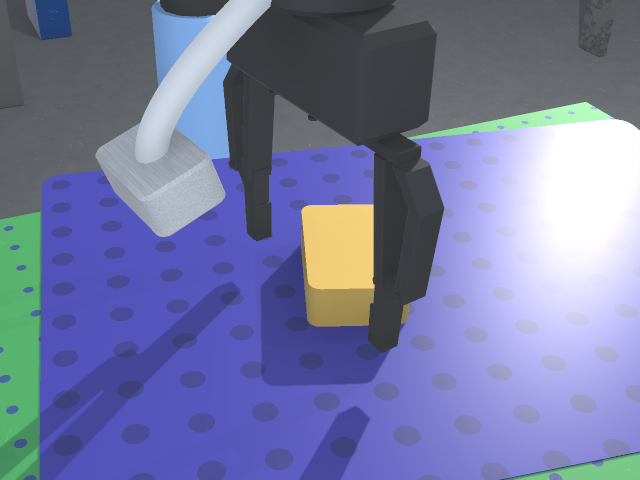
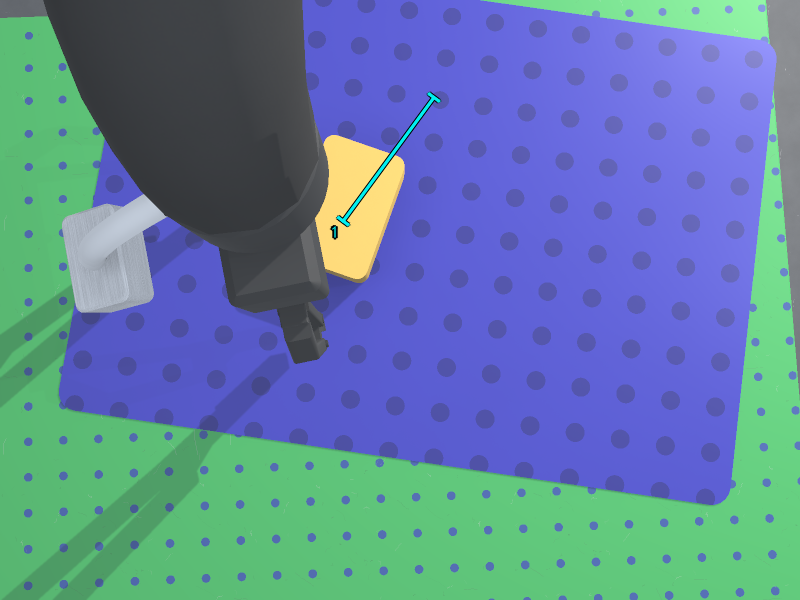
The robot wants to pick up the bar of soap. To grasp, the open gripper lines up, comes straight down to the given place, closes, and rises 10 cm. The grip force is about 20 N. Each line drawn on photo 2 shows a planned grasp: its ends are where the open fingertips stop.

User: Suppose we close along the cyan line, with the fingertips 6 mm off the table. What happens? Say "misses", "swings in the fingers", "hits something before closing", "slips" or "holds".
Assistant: hits something before closing
